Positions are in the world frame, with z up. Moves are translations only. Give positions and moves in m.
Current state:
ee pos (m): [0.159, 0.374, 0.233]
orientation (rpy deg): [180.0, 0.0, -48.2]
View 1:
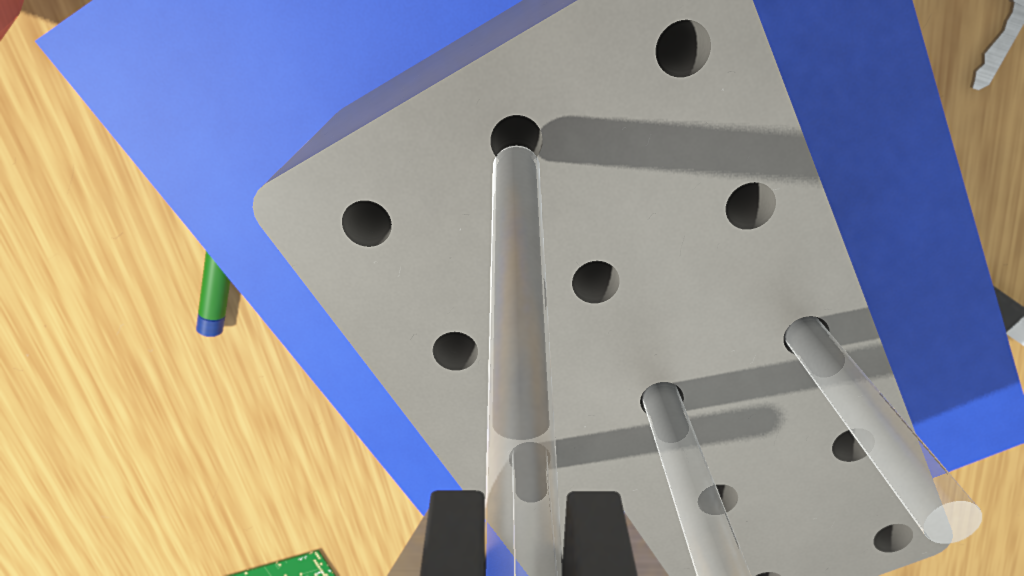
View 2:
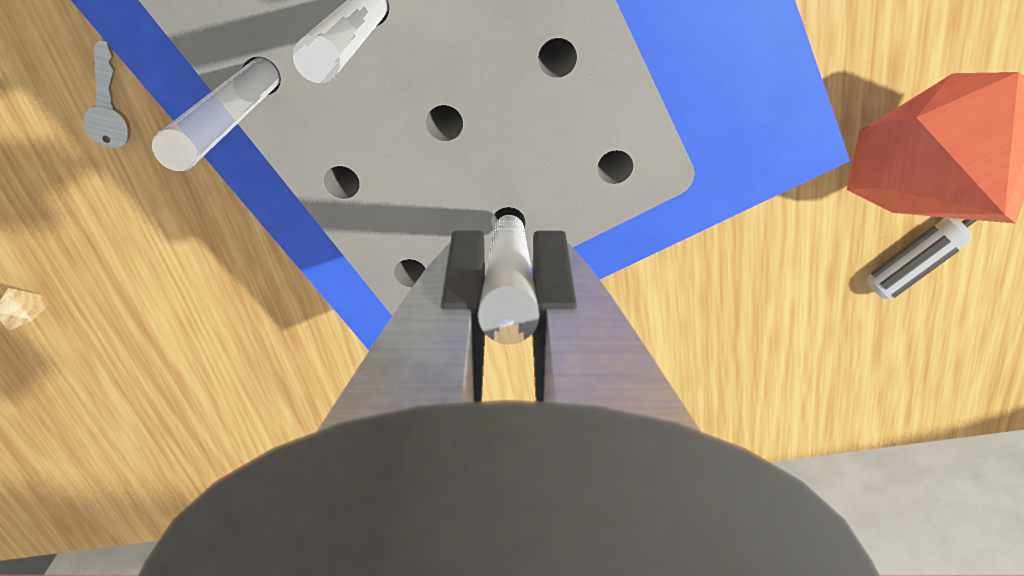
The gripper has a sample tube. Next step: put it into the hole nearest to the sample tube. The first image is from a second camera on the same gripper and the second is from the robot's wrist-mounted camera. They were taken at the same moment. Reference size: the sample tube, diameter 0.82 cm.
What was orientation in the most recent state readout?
[180.0, 0.0, -48.2]
